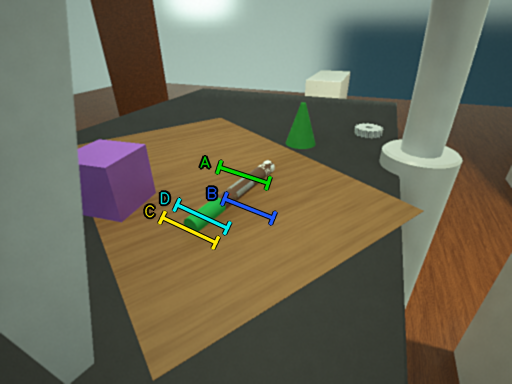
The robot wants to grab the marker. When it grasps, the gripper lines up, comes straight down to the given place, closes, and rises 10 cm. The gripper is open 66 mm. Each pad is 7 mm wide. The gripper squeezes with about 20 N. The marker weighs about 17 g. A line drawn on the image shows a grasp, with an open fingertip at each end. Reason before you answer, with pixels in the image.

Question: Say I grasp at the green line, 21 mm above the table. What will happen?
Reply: Open fingertips: (219, 167) and (268, 183)
Way in: clear.
Between the pads: nothing. They close 5 mm short of it.
Answer: The fingers miss it, and close on air.
